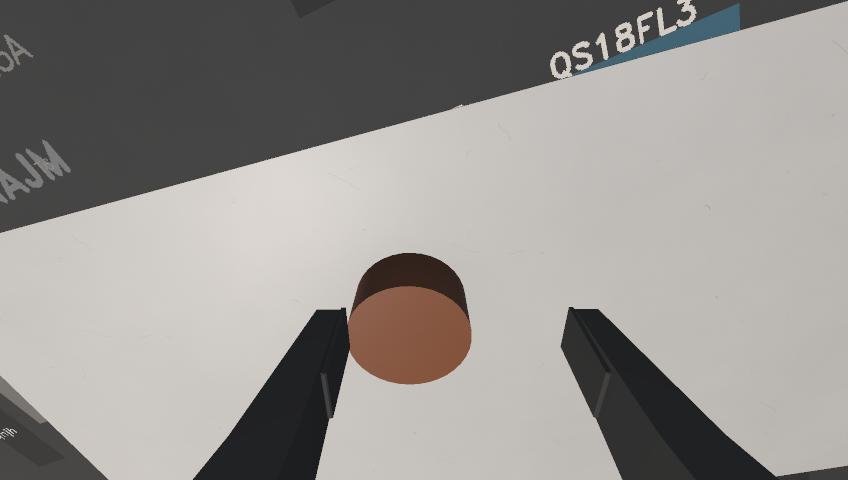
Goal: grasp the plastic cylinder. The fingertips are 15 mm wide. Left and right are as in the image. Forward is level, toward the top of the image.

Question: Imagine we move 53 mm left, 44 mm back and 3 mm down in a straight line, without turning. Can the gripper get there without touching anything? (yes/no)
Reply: yes
